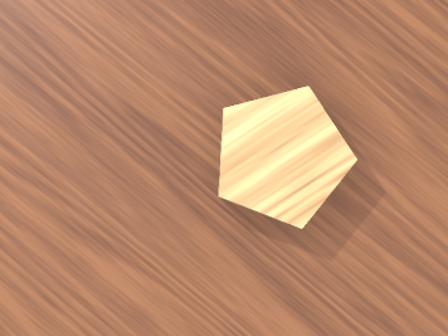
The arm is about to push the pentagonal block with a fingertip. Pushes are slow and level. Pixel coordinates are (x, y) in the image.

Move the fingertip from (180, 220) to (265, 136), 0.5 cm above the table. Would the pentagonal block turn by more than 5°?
Yes.
